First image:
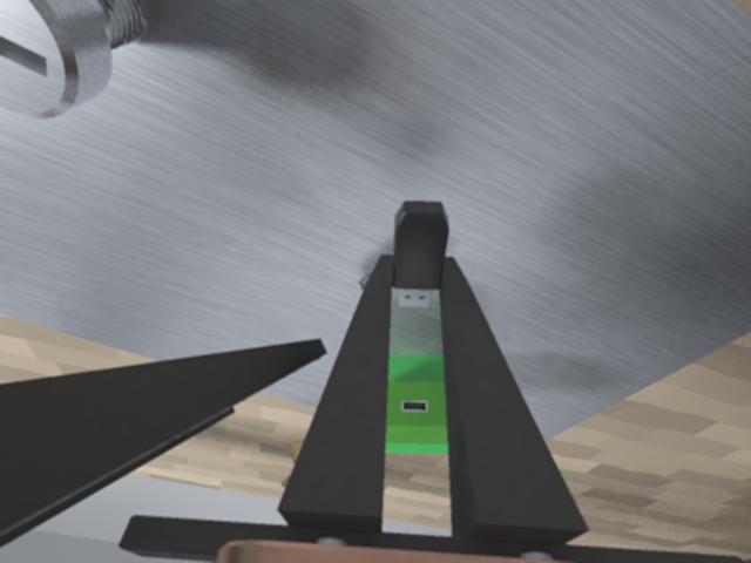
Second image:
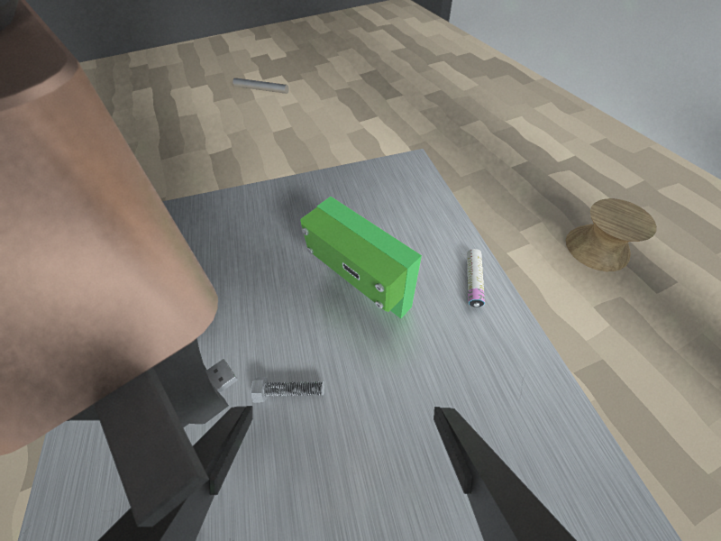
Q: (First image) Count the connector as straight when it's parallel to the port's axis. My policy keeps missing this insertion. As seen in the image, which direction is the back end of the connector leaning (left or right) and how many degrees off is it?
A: Right, 5 degrees
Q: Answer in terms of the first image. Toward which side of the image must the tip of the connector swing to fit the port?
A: Right
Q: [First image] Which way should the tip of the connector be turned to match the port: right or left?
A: Right
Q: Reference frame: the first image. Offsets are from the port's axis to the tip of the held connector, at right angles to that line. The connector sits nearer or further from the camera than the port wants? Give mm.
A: Nearer, 2 mm.
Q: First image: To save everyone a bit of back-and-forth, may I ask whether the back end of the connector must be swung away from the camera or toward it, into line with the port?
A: Away
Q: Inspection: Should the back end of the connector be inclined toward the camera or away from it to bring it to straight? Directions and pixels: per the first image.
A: The back end should be inclined 4° away from the camera.
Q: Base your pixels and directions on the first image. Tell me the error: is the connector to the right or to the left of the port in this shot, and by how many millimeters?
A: To the right, 2 millimeters
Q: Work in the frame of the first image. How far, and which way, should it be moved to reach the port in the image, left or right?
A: 2 mm left
